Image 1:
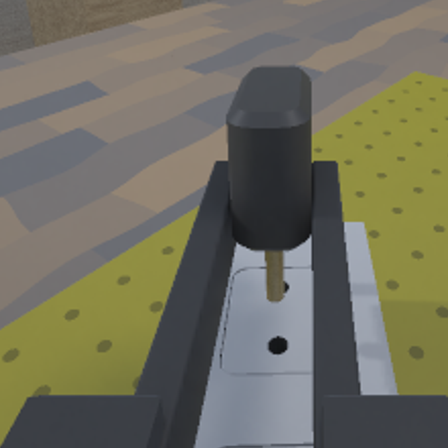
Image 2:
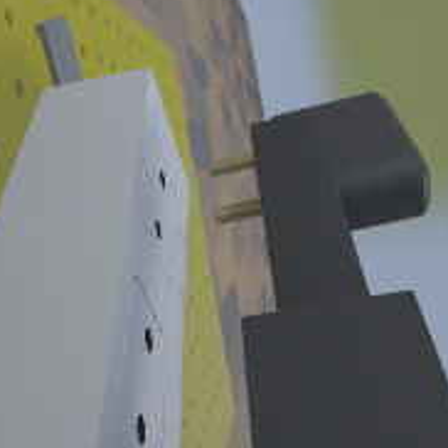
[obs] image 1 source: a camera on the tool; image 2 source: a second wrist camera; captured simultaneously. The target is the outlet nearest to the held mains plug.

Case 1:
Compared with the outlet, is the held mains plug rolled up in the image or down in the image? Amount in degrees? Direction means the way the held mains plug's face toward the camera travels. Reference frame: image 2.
Up, 1.7 deg
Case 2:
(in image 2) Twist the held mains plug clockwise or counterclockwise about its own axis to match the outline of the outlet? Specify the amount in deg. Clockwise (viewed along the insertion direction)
Counterclockwise, 1.7 deg
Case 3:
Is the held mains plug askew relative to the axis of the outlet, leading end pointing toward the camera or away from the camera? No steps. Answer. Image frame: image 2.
Toward
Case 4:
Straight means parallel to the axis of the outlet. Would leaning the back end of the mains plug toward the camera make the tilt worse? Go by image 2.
No
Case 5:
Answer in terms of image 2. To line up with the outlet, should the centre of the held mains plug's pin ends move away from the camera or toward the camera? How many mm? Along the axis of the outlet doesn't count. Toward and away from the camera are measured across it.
Toward, 0.7 mm
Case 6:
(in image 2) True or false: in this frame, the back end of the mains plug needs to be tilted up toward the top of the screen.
False
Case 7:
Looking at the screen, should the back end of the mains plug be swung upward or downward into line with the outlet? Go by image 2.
downward
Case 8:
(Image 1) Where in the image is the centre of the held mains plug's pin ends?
[277, 271]
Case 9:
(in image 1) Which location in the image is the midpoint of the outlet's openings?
[278, 314]
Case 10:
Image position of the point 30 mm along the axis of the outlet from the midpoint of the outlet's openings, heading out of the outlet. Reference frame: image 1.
[276, 222]
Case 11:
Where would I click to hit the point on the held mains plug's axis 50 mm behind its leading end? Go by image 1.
[272, 89]
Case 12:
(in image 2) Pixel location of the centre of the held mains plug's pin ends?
[211, 192]
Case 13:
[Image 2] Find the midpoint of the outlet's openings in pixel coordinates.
[160, 203]
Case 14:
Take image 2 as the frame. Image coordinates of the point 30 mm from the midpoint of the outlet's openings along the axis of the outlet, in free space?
[273, 185]
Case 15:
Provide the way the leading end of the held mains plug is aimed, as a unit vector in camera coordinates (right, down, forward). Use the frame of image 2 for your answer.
[-0.97, 0.24, 0.09]
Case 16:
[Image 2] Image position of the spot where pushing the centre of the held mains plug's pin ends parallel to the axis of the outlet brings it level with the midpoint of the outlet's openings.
[160, 201]
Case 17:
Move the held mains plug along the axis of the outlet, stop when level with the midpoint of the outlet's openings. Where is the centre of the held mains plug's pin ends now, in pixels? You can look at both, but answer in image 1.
[279, 311]
